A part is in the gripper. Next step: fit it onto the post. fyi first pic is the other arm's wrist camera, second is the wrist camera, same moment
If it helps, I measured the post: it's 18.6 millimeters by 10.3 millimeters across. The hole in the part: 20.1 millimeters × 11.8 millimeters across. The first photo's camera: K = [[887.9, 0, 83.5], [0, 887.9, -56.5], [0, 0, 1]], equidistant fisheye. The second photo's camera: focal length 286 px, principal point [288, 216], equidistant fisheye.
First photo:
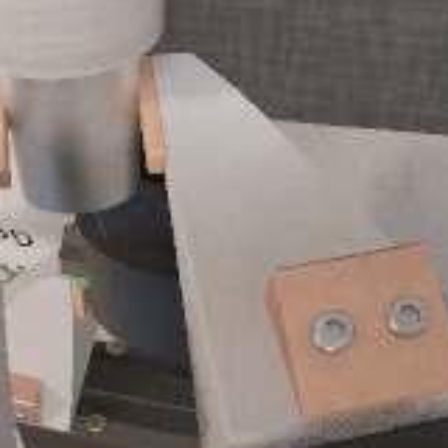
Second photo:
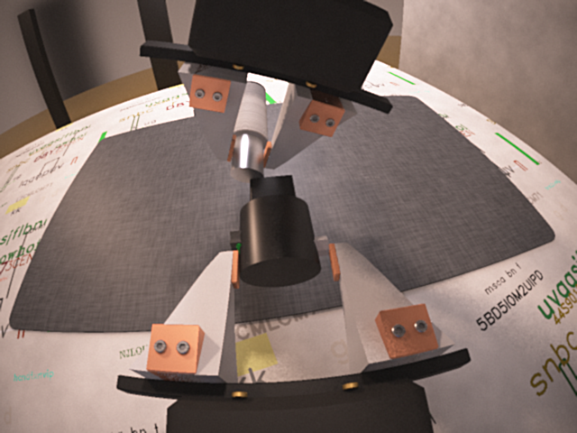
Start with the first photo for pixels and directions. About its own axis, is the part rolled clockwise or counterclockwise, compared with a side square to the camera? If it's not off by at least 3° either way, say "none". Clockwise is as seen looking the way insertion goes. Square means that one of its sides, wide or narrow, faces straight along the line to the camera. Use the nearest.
counterclockwise

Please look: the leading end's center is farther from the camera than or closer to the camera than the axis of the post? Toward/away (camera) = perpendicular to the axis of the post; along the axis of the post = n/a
farther

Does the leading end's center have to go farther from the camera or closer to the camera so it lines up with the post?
closer

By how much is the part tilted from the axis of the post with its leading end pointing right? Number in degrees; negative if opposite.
-1

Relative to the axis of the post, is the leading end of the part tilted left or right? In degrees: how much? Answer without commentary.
1° left

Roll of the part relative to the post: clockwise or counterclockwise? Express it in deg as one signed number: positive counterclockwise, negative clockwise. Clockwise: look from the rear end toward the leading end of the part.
+19
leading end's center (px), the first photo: [171, 154]
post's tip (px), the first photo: [80, 185]
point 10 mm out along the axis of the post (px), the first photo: [84, 218]
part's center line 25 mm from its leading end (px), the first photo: [171, 232]
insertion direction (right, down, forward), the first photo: [-0.05, -0.76, -0.65]
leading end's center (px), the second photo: [271, 186]
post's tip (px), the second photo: [247, 175]
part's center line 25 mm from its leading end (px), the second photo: [275, 219]
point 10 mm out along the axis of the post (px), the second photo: [246, 187]
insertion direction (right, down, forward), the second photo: [-0.08, -0.72, 0.68]
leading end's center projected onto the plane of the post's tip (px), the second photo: [271, 186]
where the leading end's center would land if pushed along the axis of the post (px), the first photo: [171, 153]

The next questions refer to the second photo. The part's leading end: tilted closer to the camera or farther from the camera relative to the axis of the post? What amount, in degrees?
0°
